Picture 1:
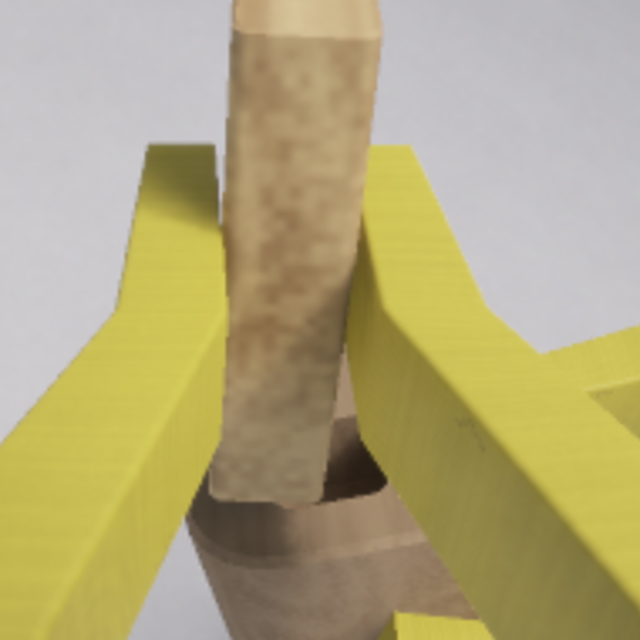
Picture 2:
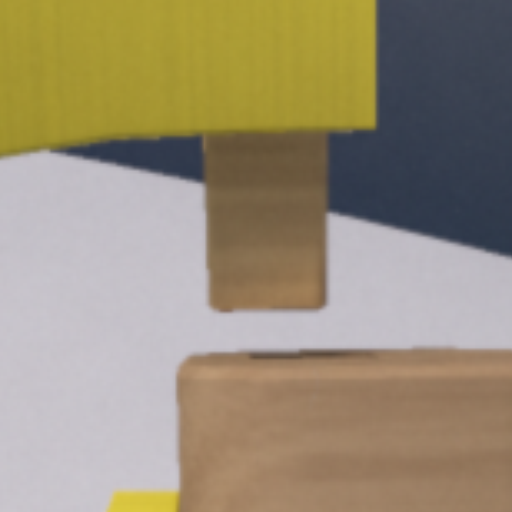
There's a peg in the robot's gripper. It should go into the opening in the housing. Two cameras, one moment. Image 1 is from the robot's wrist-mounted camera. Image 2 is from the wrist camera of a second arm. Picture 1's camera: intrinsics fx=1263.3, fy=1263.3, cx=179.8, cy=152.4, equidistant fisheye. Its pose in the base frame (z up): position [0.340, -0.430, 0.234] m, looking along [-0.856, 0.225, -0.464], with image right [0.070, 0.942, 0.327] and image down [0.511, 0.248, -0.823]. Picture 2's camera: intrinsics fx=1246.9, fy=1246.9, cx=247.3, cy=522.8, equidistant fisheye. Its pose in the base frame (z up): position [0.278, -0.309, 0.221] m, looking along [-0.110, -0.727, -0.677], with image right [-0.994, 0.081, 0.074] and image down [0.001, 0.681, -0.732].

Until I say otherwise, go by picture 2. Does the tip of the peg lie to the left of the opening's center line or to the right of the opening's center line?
left

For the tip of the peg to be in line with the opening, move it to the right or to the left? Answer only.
right

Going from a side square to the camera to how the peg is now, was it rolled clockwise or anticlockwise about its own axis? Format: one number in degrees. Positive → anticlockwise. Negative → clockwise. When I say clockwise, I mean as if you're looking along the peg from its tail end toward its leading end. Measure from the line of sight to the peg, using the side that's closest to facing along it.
-1

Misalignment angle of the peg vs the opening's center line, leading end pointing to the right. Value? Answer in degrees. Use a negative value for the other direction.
-1

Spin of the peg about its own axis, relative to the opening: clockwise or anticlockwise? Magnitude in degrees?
4° clockwise

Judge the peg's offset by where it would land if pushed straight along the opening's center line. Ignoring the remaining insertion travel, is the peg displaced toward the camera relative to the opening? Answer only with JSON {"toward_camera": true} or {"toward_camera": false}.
{"toward_camera": false}

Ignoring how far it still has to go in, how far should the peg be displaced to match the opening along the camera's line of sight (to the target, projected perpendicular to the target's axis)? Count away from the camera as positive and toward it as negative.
-5 mm

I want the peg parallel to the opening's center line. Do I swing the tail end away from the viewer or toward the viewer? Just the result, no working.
away

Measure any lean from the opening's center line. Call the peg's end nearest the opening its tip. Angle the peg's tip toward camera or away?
toward
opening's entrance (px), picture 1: (328, 460)
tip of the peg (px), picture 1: (265, 462)
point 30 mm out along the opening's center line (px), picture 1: (259, 190)
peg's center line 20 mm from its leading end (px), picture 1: (282, 280)
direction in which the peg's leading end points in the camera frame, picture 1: [-0.02, 0.82, 0.57]
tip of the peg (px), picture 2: (268, 297)
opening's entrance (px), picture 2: (311, 355)
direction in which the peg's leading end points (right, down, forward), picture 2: [0.02, 0.91, 0.42]
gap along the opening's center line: 5 mm
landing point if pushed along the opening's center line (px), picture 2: (269, 353)
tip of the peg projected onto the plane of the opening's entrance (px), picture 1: (276, 496)

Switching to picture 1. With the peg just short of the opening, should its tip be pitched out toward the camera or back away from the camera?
Out toward the camera

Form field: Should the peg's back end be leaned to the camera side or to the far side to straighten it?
The back end should be leaned 2° to the far side.
